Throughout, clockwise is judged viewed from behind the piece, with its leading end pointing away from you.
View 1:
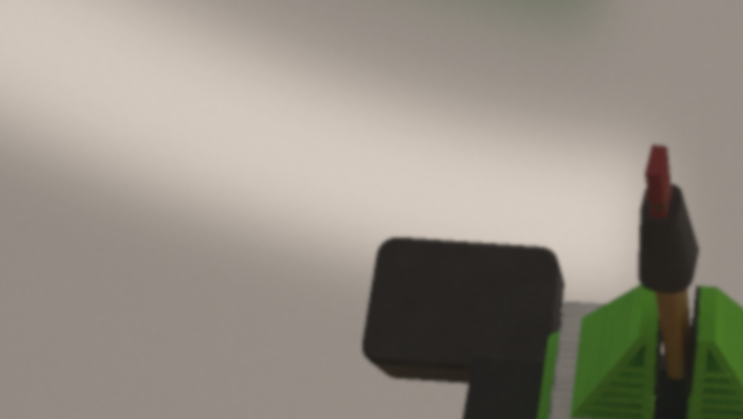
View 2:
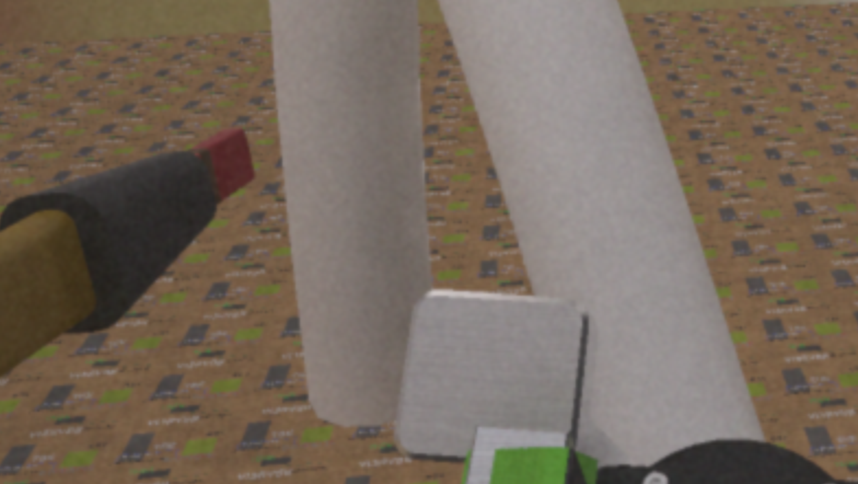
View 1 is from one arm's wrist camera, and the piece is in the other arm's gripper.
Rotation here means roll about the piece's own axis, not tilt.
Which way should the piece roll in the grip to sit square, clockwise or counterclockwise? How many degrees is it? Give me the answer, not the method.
Clockwise, 7 deg
